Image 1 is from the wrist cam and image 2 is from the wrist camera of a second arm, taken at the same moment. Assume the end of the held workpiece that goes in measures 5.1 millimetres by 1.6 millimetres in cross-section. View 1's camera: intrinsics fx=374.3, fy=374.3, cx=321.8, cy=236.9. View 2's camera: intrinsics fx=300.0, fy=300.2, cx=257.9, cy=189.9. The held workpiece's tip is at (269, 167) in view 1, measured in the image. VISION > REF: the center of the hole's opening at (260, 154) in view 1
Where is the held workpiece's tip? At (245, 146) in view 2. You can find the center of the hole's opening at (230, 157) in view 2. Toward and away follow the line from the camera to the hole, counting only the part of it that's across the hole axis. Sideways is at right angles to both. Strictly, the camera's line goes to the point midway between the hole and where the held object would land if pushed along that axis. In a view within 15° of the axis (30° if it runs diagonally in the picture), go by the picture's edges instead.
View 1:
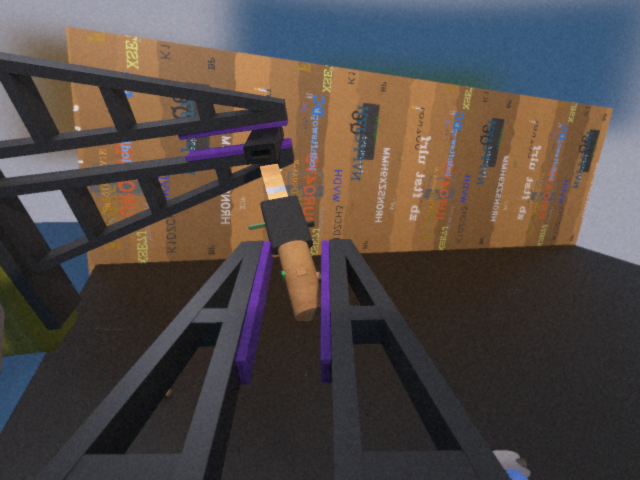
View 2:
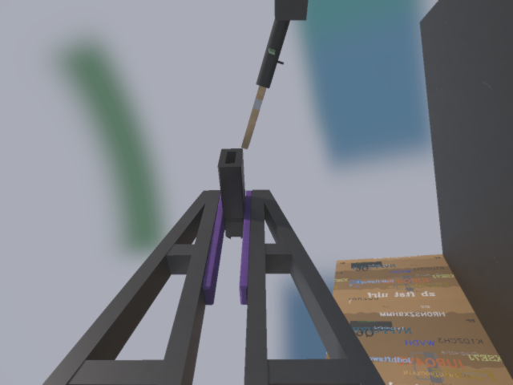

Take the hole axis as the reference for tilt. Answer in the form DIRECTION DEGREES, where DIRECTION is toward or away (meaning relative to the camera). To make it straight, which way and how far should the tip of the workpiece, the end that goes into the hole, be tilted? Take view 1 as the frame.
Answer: away 9
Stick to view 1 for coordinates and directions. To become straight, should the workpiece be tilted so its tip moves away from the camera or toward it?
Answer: It should be tilted so its tip moves away from the camera.
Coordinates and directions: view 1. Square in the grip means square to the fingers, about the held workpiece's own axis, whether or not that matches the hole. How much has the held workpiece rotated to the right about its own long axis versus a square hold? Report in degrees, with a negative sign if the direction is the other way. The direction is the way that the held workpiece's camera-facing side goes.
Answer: 2
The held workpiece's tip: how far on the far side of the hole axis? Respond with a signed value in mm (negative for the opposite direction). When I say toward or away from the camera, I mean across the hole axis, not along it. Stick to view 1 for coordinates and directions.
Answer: 2.0
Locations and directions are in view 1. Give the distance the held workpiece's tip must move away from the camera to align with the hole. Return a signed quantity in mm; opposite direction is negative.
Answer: -2.0
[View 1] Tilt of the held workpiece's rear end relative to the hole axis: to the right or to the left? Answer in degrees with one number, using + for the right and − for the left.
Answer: 21
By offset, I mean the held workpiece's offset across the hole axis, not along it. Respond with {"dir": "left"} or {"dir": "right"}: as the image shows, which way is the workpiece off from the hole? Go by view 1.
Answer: {"dir": "right"}
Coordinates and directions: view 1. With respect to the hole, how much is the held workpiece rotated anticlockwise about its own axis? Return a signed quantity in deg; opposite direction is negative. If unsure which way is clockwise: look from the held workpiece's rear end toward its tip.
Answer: -5
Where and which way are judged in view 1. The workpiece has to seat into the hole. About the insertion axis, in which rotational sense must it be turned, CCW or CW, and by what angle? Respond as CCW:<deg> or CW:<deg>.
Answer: CCW:5
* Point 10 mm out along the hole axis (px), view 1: (254, 167)
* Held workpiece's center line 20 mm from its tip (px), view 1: (283, 216)
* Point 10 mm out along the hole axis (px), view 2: (227, 118)
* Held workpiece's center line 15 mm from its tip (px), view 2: (263, 85)
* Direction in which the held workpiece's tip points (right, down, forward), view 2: [-0.30, 0.89, 0.35]
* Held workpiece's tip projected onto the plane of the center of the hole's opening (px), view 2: (245, 153)
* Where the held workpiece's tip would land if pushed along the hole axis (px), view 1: (269, 164)
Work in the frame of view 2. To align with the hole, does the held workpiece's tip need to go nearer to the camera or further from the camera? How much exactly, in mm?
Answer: 1.8 mm nearer
